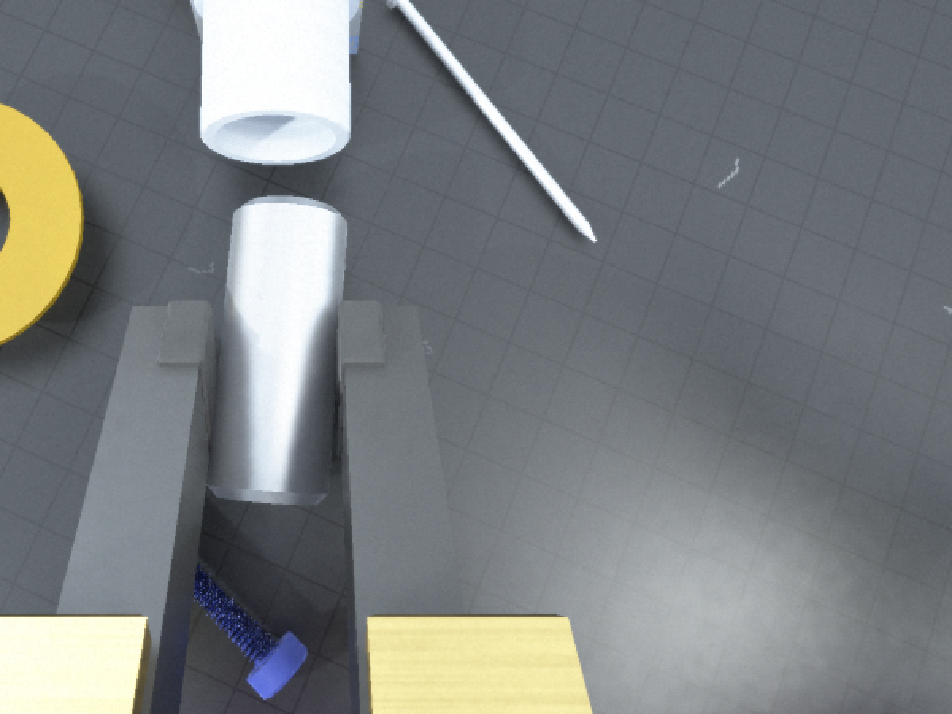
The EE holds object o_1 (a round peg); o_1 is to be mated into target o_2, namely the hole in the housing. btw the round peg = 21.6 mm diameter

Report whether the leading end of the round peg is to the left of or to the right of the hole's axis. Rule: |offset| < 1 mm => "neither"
right
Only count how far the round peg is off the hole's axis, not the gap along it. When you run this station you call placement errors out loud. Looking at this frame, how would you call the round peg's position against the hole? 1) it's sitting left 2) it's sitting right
2
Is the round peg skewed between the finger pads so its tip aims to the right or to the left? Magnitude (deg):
right, 4°
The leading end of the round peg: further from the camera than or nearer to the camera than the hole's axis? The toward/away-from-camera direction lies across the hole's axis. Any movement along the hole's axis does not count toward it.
further
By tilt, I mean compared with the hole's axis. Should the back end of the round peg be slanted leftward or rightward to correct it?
It should be slanted rightward.
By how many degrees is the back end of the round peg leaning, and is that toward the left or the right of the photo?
4°, toward the left.
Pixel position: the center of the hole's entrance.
x=275, y=139
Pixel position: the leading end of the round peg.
x=291, y=210
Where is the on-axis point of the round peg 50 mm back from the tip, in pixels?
x=268, y=481
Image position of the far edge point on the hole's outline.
x=275, y=160
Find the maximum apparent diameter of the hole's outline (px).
121 px
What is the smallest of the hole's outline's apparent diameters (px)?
45 px
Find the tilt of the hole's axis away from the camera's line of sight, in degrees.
68°
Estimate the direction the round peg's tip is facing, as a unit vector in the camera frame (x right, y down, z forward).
[0.08, -0.98, 0.19]
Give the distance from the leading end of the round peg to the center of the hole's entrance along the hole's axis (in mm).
11.8 mm
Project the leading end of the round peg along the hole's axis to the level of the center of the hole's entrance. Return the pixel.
x=291, y=150
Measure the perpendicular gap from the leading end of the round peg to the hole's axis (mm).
6.5 mm
